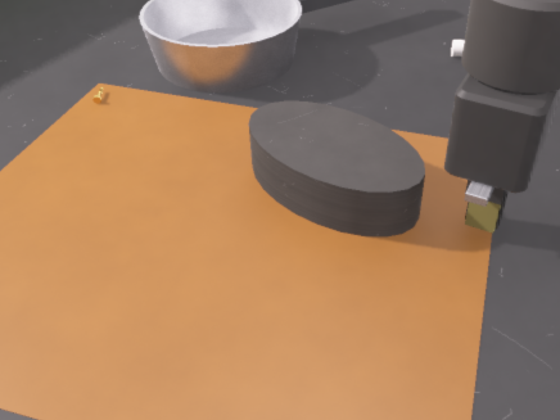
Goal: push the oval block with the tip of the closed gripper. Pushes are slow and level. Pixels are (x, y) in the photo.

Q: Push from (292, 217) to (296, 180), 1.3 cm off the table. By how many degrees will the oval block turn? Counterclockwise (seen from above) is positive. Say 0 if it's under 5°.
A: -14
